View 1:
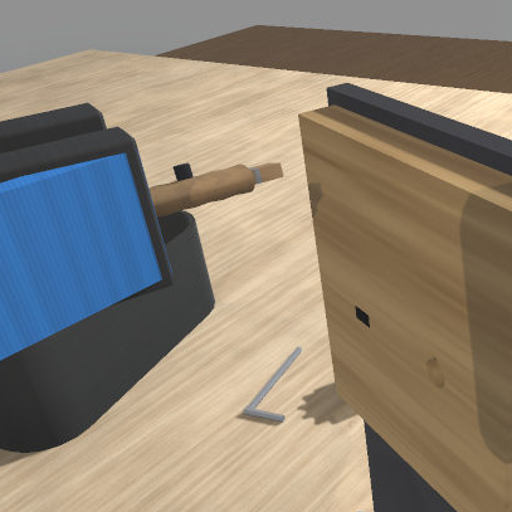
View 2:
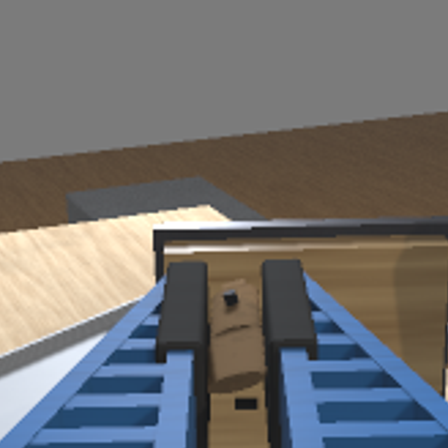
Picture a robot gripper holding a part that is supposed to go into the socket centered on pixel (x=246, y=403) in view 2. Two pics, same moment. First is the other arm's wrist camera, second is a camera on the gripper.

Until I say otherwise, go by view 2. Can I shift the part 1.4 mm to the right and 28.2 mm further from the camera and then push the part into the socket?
Not yet. Roll the part 14.6° clockwise, as seen from its tail end. Then make that move, and push it straight in.
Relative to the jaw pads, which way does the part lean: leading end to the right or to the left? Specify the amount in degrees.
0.2° right
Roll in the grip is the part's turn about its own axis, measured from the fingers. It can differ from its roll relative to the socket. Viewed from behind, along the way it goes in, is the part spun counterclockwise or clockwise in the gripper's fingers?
counterclockwise
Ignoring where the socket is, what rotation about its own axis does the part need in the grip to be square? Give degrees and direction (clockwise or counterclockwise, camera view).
14.6° clockwise
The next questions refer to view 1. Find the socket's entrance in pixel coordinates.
[362, 316]
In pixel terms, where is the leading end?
[277, 169]
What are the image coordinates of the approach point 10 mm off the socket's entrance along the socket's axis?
[311, 336]
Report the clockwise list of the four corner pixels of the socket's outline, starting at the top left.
[355, 305], [368, 315], [369, 327], [356, 317]
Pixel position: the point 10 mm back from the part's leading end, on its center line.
[212, 186]
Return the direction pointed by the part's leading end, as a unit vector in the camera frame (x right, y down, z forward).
[0.84, -0.36, 0.40]
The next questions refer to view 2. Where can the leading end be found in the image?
[235, 286]
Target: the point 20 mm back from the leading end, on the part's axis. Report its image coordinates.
[235, 329]
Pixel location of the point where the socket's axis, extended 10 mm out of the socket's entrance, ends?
[247, 428]
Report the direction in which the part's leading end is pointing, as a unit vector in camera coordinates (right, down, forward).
[0.01, -0.37, 0.93]
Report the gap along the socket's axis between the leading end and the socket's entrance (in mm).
10.5
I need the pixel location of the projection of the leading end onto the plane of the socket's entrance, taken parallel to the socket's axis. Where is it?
[234, 266]
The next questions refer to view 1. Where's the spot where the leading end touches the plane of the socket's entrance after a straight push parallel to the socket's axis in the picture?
[340, 151]
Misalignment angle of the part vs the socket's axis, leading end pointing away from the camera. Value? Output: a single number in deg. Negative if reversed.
0.1
